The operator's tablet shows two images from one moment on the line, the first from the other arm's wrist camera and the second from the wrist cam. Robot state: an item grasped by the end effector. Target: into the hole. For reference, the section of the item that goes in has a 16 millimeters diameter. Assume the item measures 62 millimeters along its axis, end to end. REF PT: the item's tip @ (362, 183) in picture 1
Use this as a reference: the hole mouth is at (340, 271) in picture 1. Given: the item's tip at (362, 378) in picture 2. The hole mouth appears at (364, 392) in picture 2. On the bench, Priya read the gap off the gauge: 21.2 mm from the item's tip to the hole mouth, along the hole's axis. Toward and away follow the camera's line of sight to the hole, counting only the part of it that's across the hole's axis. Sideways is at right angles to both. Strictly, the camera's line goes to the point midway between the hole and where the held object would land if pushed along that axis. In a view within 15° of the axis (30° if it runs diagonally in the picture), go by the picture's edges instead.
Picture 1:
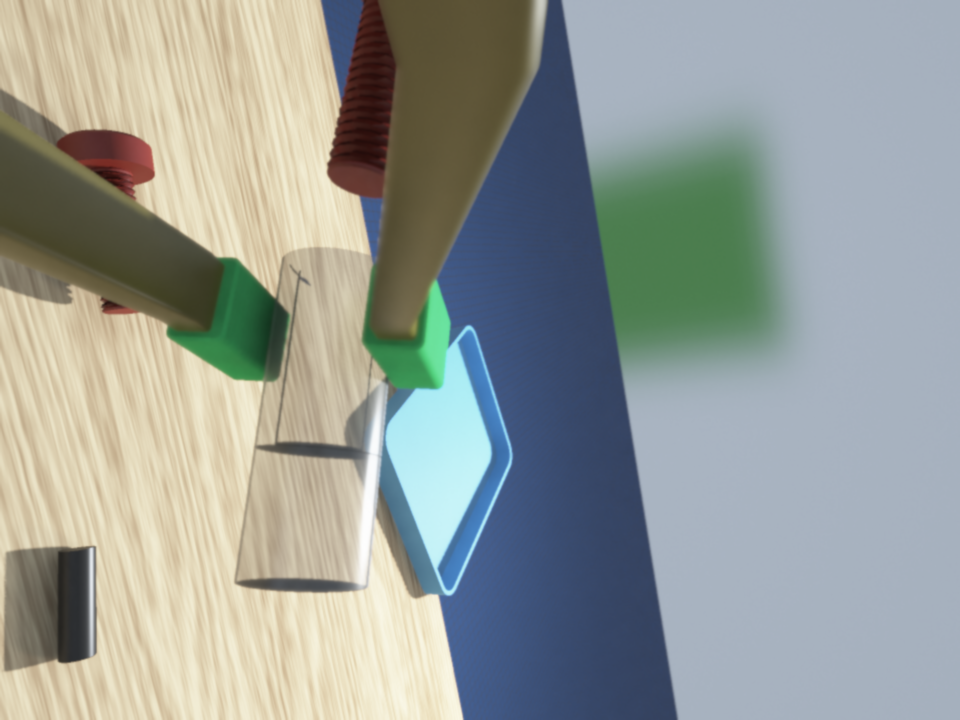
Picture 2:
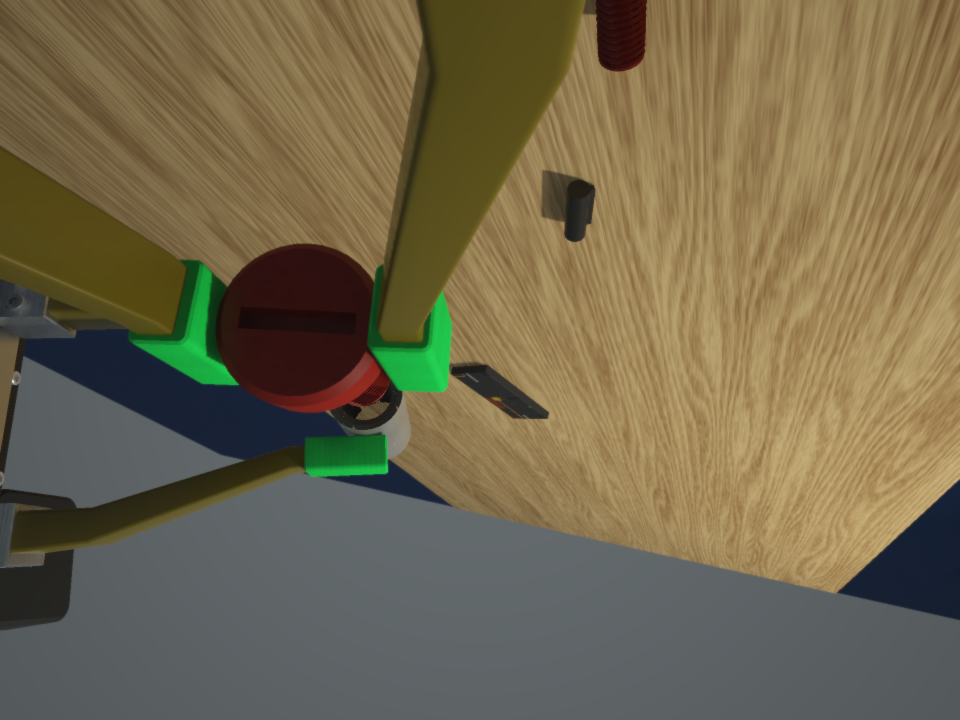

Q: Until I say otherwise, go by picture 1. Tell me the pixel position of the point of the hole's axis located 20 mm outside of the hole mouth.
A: (351, 183)
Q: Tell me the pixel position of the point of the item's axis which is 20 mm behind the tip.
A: (379, 99)
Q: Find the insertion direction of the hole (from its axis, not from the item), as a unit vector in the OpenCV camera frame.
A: [-0.06, 0.97, -0.25]
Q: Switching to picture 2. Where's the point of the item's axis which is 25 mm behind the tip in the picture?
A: (342, 361)
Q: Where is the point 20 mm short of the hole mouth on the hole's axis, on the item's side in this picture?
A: (356, 374)
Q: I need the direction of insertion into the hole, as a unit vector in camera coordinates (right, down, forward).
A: [-0.06, 0.31, 0.95]
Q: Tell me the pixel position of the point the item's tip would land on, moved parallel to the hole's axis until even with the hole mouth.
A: (370, 397)
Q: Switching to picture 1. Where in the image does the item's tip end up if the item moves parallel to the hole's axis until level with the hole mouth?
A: (351, 274)
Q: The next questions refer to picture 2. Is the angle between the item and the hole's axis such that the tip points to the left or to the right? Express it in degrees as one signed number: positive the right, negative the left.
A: 6
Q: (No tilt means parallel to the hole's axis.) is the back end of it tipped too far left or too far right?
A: left
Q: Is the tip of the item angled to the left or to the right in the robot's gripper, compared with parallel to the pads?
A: left
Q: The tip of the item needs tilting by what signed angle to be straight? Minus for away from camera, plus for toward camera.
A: +4°
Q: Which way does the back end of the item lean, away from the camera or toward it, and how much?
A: Toward the camera, 4 degrees.
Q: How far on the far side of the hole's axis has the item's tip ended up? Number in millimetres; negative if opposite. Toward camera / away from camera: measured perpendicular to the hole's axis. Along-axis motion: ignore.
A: -2.3
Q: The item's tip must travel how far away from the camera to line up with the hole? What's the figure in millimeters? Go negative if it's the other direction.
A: 2.3
